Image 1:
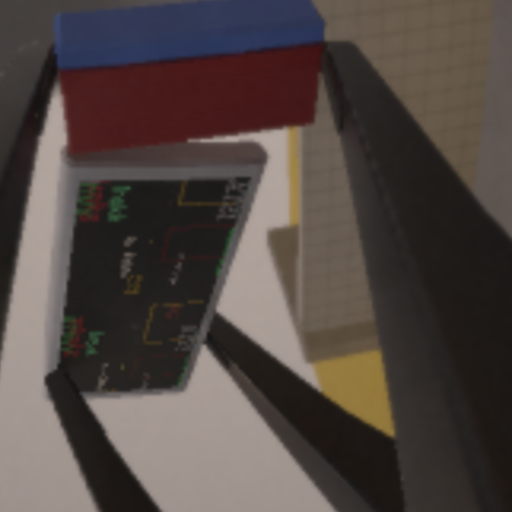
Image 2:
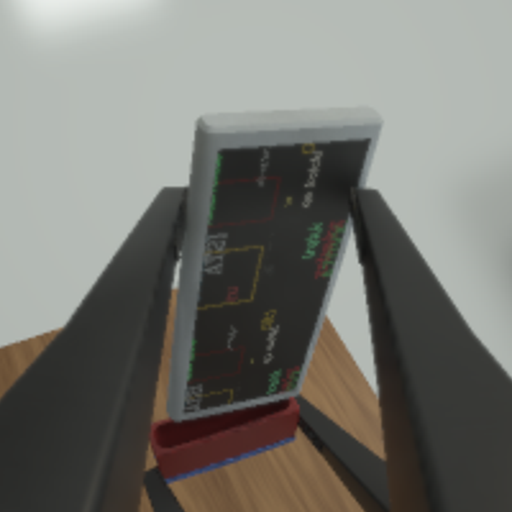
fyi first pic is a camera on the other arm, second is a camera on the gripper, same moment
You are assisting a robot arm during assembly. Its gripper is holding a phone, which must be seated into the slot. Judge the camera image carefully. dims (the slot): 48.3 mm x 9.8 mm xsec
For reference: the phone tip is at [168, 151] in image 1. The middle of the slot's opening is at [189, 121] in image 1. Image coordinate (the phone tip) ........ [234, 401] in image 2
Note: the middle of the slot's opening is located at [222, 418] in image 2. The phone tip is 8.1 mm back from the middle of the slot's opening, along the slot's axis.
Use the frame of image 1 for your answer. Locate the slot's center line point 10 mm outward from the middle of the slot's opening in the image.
[189, 156]
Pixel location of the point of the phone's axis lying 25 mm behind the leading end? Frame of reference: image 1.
[151, 225]
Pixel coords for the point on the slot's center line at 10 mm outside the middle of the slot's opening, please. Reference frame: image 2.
[221, 404]
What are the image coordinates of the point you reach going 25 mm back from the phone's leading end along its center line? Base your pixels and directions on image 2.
[245, 354]
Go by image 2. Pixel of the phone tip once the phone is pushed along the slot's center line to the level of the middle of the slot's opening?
[235, 412]
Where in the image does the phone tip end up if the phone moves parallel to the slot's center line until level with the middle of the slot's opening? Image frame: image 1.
[167, 123]
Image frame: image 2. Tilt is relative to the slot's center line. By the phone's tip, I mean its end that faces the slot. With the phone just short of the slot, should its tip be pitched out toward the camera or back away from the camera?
Back away from the camera
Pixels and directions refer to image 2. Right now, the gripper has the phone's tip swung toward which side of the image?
Left
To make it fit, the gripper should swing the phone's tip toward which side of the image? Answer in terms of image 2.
Right
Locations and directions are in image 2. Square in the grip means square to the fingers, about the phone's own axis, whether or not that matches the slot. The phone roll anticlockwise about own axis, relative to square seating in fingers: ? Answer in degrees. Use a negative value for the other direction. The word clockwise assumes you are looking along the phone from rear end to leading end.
23
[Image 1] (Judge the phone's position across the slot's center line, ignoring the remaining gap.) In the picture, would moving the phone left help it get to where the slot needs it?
No
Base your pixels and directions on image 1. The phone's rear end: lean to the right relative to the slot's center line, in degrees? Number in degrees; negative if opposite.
-10
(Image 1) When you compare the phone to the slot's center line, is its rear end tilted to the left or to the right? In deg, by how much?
10° left
